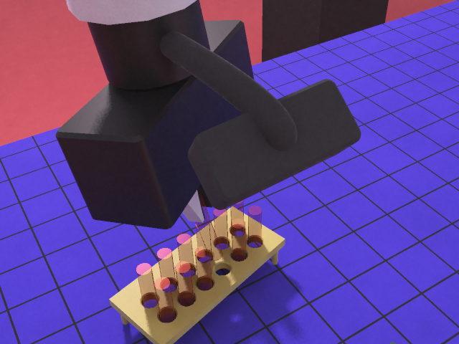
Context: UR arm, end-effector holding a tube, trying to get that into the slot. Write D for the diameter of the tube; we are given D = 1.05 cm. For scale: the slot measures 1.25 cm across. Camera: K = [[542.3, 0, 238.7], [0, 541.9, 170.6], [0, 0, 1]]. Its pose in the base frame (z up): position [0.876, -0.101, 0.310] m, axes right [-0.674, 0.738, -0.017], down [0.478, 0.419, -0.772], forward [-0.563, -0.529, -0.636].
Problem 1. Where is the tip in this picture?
(216, 255)

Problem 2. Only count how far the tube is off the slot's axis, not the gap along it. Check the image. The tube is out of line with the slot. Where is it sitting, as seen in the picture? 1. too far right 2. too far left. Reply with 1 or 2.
2

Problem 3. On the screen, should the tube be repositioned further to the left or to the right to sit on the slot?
It should be repositioned further to the right.

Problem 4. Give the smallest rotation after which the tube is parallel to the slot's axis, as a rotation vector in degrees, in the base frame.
[-6, -9, 0]

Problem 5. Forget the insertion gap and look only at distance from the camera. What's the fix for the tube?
Move it toward the camera.

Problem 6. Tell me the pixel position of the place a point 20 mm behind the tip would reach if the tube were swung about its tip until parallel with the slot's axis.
(215, 237)

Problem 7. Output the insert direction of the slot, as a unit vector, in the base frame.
[0.00, 0.00, -1.00]

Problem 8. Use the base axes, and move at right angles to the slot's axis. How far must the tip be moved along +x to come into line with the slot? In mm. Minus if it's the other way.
-1.3

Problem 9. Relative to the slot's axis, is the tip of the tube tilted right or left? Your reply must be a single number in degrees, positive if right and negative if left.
11

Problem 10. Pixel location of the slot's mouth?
(222, 268)

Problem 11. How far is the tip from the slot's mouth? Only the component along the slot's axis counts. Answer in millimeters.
12.0 mm

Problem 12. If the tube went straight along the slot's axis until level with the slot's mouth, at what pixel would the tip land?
(216, 266)

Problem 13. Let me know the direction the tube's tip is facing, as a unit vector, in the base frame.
[-0.16, 0.11, -0.98]

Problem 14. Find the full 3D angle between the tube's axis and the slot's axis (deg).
11
